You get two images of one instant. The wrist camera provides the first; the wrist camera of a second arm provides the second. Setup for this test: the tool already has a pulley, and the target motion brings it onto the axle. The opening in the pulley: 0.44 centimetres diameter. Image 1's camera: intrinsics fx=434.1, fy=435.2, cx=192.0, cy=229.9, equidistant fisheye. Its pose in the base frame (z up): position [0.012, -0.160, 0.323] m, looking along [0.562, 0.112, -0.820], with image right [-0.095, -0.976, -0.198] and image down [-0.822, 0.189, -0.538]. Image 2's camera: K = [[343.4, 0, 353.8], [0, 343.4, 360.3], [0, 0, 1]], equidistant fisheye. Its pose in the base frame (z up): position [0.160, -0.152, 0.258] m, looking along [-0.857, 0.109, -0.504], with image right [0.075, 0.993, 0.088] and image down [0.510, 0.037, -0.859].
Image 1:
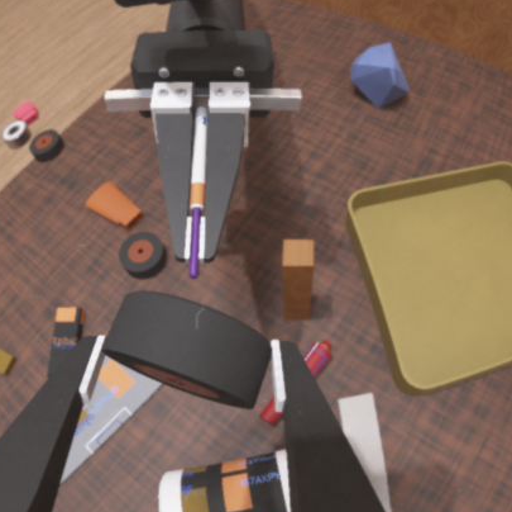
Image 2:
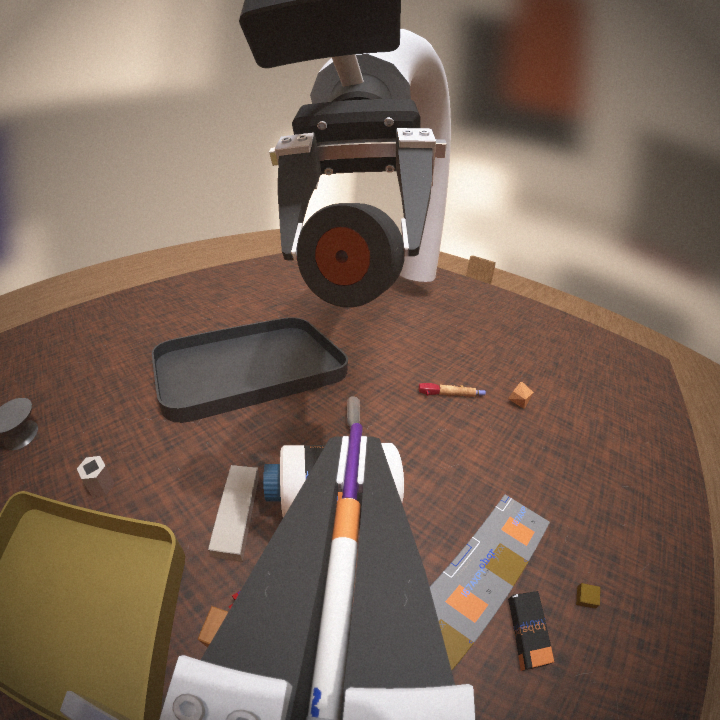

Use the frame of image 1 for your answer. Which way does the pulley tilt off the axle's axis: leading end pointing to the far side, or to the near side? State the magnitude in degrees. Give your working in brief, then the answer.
If it were straight, the pulley would be seen about 71° from end-on
It's seen about 76° from end-on
Its back end leans 76 - 71 = 5° to the far side, so its leading end points to the near side
Final answer: Near side, 5°

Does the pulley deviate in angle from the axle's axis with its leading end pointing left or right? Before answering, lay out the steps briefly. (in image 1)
Leading end at x=198, y=325
10 mm back along its center line: x=182, y=365
If it were straight, that would be at x=196, y=367
The difference has a component of 13.9 px left
At about 4.56 px/mm, that's 13.9 / 4.56 = 3.0 mm
Its back end leans asin(3.0 / 10) = 17° that way, so its leading end points right
Final answer: Right

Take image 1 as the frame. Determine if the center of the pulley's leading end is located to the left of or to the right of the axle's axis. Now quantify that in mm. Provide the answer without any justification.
Right, 1.9 mm

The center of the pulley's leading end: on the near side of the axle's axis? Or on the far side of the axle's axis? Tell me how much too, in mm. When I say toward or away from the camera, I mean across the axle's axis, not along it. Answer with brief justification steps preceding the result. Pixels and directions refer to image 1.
Image 1: leading end at x=198, y=325, axle at x=193, y=277
Image 2: leading end at x=341, y=256, axle at x=356, y=426
Let g be the gap along the axis, d the offset away from image 1's camera, and s the offset to the right in image 1
s ≈ 1.9 mm
In image 1 it looks 10.7 mm out along the axis: 0.9 g + 0.43 d = 10.7
In image 2 it looks 53.4 mm out along the axis: 0.65 g - 0.75 d - 0.15 s = 53.4
Solving: g = 32.6 mm, d = -43.3 mm
Final answer: Near side, 43.3 mm
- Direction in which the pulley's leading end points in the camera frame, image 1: [0.35, -0.84, 0.42]
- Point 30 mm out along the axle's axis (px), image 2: x=362, y=374
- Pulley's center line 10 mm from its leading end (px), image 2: x=353, y=252
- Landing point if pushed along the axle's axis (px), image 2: x=327, y=284
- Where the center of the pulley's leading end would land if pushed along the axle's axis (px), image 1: x=203, y=206

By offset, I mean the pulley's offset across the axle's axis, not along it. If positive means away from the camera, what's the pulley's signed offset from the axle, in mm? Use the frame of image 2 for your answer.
-40.9 mm
